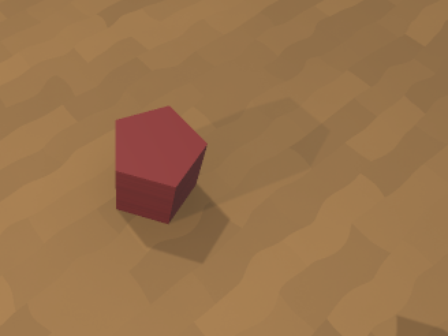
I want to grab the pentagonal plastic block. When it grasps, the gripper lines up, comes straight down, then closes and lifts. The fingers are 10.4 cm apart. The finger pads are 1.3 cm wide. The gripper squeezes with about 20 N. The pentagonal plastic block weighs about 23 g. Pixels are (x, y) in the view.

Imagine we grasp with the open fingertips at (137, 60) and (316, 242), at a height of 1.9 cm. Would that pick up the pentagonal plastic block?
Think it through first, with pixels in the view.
Way in: clear.
Between the pads: nothing. They close 0.4 cm to the side of it.
Answer: No
